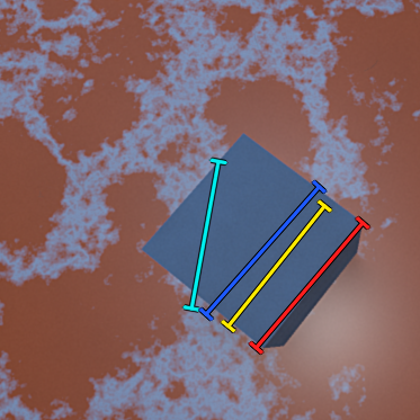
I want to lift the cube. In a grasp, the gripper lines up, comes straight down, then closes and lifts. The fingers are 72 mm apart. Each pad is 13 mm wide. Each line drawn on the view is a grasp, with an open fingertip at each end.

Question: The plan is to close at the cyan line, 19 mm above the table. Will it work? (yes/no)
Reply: no
